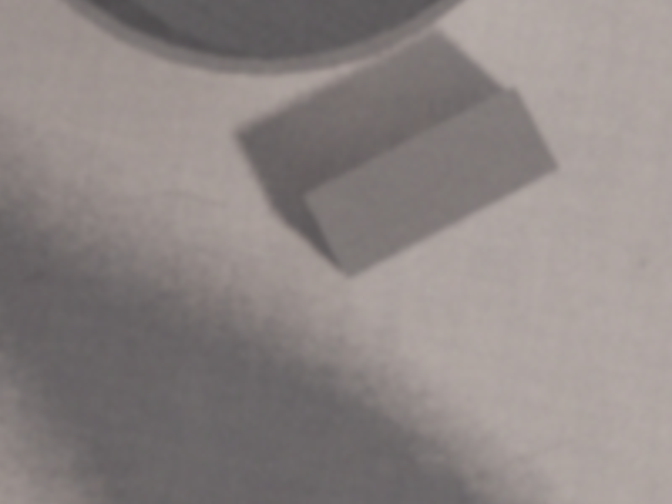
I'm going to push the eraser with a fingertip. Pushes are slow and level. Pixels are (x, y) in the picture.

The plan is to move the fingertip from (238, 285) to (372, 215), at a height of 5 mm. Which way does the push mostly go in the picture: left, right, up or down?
right

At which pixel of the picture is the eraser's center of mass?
(432, 184)

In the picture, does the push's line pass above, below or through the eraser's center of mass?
Through it

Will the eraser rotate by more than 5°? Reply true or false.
false
